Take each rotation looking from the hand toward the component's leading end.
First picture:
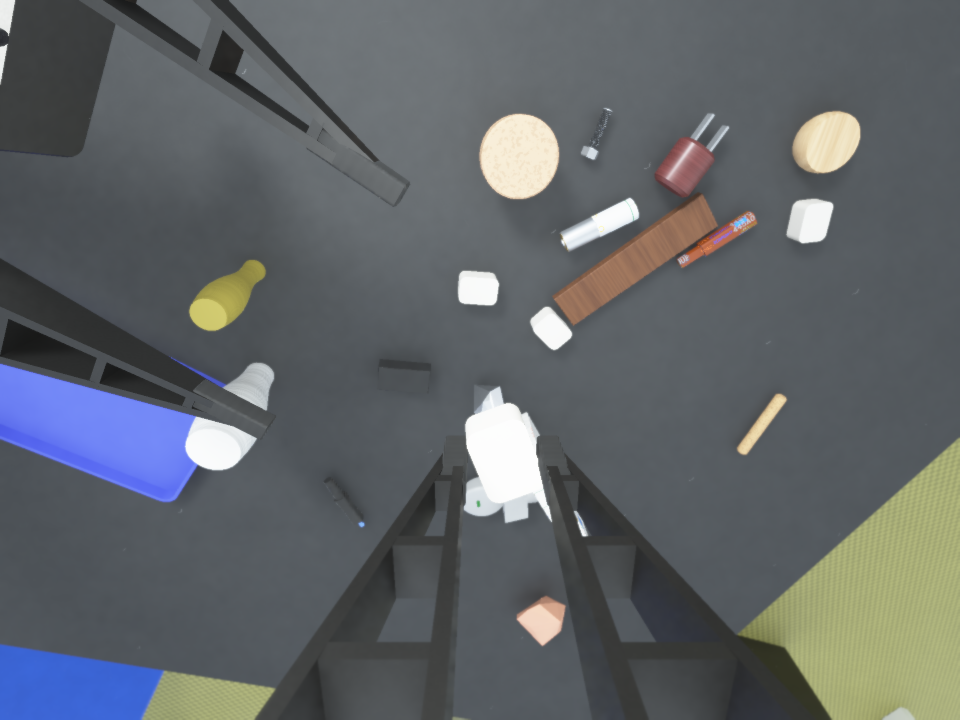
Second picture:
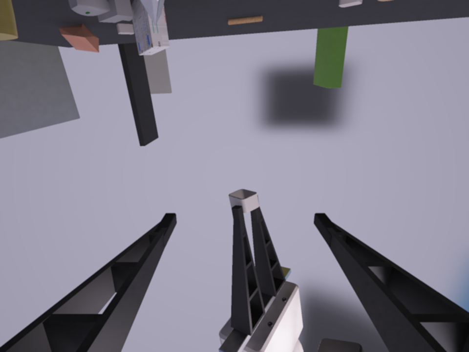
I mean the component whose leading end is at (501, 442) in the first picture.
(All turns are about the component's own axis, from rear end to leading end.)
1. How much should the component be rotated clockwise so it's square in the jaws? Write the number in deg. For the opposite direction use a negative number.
20
